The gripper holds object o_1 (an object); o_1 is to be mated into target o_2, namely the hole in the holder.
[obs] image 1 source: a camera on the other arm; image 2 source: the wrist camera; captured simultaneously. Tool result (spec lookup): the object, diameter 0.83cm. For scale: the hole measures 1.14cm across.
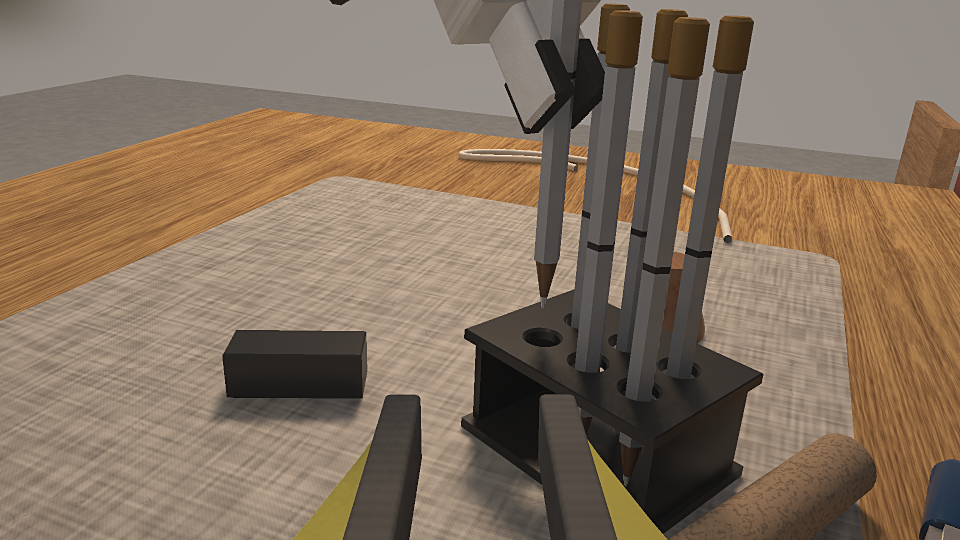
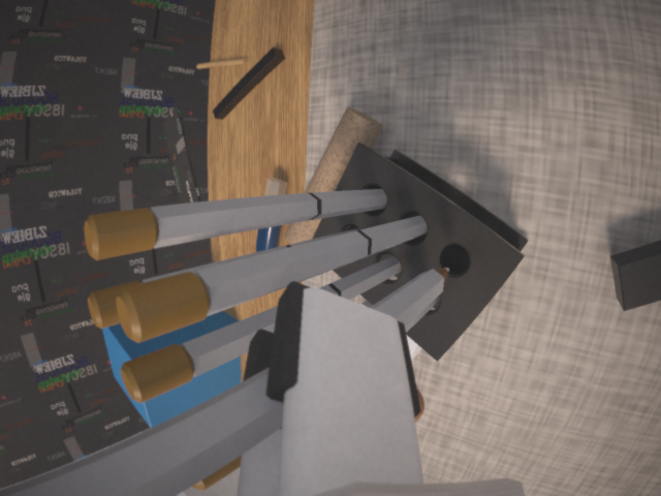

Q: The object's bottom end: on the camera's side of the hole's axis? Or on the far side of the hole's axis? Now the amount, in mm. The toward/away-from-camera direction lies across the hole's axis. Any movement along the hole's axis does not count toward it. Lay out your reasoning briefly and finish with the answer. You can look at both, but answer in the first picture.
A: The first picture: leading end at (542, 307), hole at (542, 337)
The second picture: leading end at (448, 269), hole at (453, 259)
Let g be the gap along the axis, d the offset away from the first picture's camera, and s the offset to the right in the first picture
s ≈ -0.7 mm
In the first picture it looks 9.3 mm out along the axis: 0.88 g + 0.47 d = 9.3
In the second picture it looks 1.3 mm across the axis (down is positive): 0.85 d - 0.52 s = 1.3
Solving: g = 10.0 mm, d = 1.1 mm
=> Far side, 1.1 mm
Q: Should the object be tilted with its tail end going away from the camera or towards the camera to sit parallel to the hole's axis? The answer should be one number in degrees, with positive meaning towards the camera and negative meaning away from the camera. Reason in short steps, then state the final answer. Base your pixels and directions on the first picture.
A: If it were straight, the object would be seen about 64° from end-on
It's seen about 64° from end-on
Its tail end leans 64 - 64 = 0°
=> 0
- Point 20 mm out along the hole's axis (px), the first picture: (547, 280)
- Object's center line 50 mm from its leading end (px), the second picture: (376, 325)
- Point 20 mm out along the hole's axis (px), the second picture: (436, 273)
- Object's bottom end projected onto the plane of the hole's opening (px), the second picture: (455, 262)
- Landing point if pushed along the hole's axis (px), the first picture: (540, 335)
